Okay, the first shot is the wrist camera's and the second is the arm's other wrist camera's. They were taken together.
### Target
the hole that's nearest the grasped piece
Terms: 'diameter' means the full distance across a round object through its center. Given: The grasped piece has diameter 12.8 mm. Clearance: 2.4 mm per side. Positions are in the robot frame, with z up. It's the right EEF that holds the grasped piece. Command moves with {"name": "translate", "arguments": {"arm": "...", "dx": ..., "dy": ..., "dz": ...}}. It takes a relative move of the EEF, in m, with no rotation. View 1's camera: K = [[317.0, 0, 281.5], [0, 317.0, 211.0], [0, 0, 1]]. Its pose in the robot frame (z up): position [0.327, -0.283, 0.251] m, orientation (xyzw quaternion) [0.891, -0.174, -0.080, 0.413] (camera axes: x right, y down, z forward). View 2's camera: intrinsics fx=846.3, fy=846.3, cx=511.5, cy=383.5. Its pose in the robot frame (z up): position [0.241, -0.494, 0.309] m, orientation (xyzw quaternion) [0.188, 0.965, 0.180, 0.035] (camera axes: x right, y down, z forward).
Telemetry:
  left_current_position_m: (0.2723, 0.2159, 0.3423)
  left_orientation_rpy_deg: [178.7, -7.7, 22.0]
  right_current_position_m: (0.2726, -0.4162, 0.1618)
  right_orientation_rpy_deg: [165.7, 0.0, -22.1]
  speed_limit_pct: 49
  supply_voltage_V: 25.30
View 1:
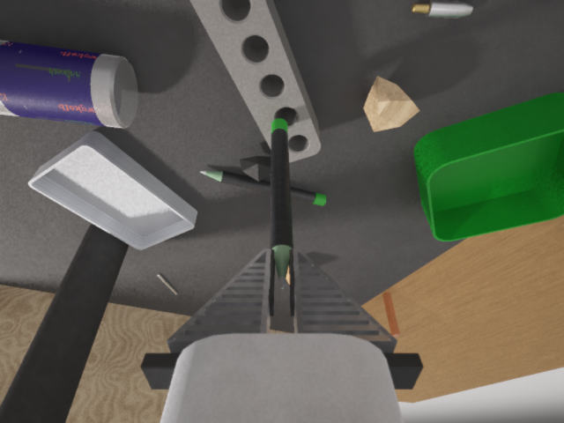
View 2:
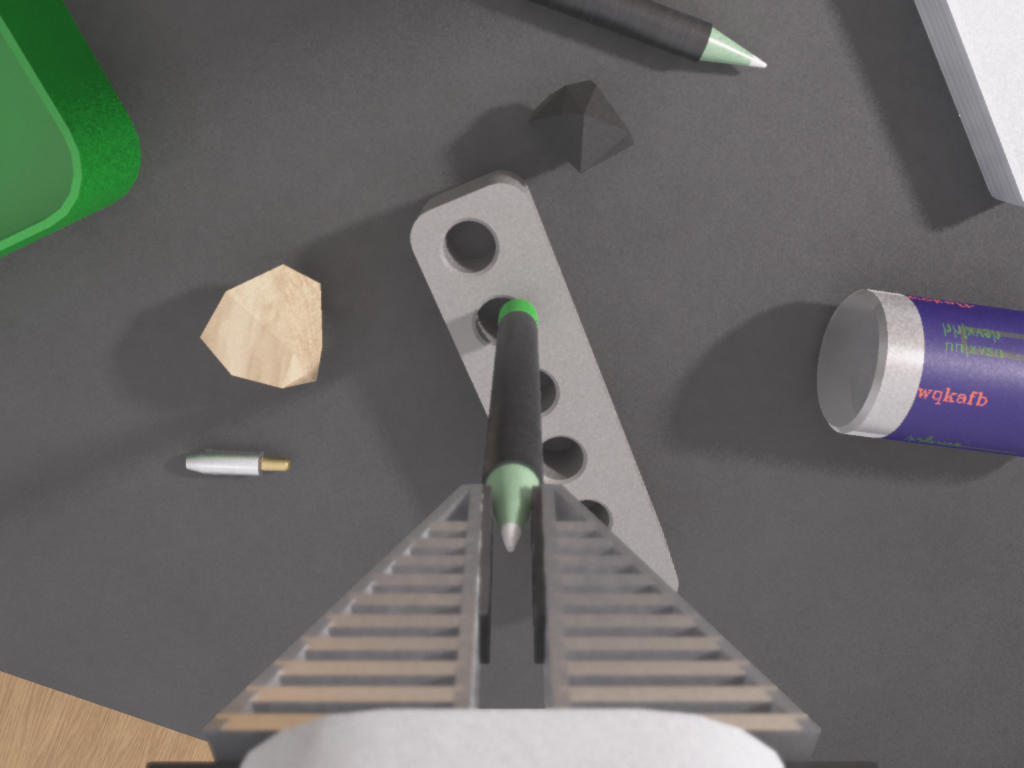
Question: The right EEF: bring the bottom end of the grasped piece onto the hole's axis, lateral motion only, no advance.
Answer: {"name": "translate", "arguments": {"arm": "right", "dx": 0.0066, "dy": 0.0011, "dz": 0.0000}}
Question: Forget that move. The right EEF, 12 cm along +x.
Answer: {"name": "translate", "arguments": {"arm": "right", "dx": 0.1200, "dy": 0.0000, "dz": 0.0000}}
